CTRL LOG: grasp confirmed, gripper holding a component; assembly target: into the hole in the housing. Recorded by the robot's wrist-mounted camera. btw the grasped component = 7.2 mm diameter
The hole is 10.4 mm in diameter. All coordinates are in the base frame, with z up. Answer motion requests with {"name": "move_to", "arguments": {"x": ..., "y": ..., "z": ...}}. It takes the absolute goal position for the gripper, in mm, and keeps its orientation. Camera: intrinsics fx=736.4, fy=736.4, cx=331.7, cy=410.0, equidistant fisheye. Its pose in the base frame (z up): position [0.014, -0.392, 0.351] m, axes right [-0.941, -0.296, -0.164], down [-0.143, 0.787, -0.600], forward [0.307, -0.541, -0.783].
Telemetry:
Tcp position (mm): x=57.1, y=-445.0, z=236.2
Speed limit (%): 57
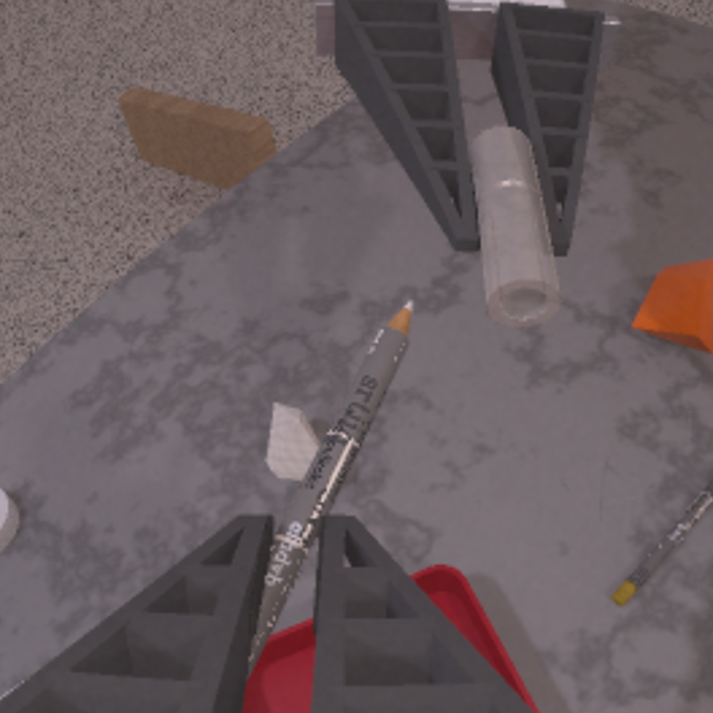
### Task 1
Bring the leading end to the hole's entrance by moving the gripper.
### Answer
{"name": "move_to", "arguments": {"x": 33.0, "y": -451.6, "z": 233.1}}
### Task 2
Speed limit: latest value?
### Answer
57%
